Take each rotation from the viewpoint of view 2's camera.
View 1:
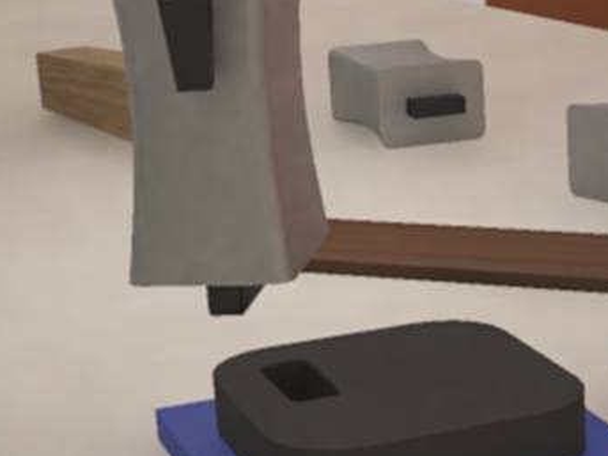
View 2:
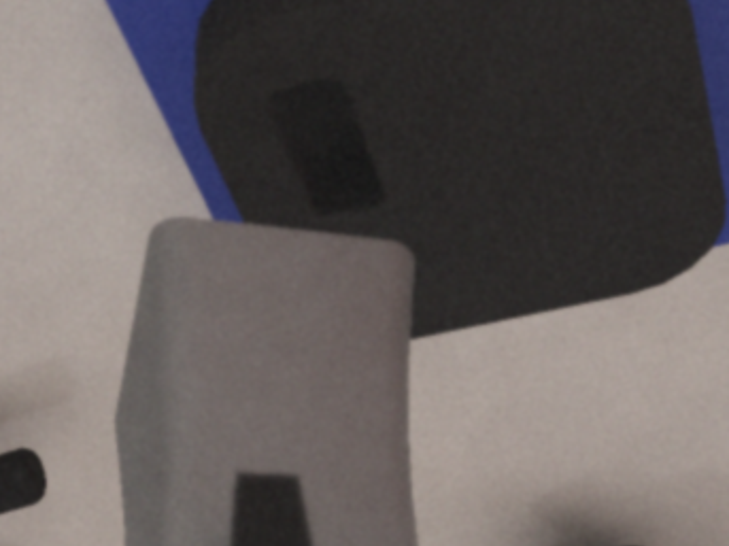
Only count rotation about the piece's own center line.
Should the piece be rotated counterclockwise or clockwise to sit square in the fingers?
counterclockwise
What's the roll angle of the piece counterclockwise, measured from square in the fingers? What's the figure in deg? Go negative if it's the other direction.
-7
